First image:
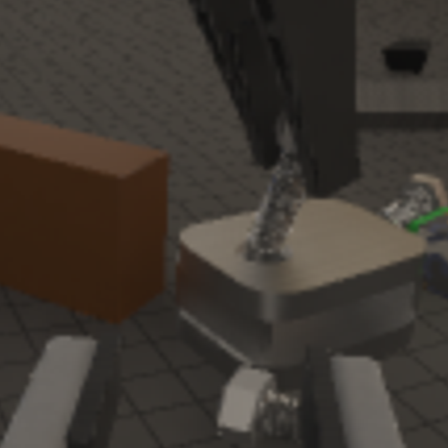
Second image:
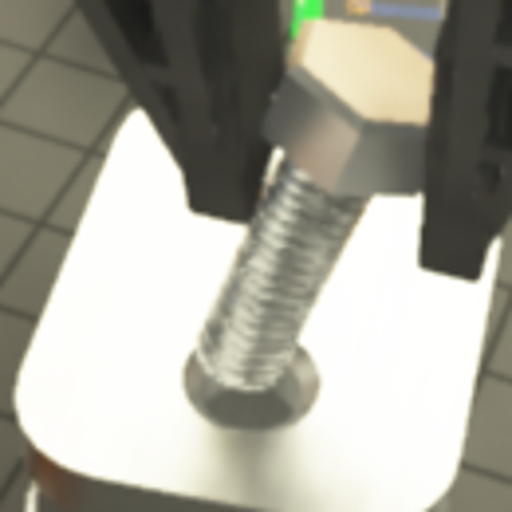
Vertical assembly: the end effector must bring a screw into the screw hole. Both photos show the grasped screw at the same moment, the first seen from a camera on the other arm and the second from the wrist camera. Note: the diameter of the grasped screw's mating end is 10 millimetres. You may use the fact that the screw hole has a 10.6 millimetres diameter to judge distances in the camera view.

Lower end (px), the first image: (264, 242)
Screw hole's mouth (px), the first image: (264, 251)
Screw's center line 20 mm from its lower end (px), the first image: (292, 177)
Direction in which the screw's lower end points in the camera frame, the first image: [-0.33, 0.88, 0.34]
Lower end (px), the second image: (237, 356)
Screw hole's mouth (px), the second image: (251, 379)
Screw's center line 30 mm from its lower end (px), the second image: (346, 136)
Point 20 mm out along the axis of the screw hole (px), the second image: (262, 243)
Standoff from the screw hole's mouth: 2 mm
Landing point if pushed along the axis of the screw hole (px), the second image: (237, 366)
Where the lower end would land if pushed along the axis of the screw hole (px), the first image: (264, 247)
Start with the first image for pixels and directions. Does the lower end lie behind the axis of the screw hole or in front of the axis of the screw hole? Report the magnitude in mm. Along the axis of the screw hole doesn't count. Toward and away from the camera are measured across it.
Behind, 2 mm
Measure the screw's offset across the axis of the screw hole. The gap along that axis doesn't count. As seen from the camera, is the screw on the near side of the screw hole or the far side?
far
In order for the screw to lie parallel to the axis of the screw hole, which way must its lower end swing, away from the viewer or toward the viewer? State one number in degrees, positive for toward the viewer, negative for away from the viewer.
7
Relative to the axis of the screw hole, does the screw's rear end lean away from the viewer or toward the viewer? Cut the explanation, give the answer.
Toward
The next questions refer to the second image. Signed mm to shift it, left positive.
-2 mm
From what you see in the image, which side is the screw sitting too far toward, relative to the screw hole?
The left
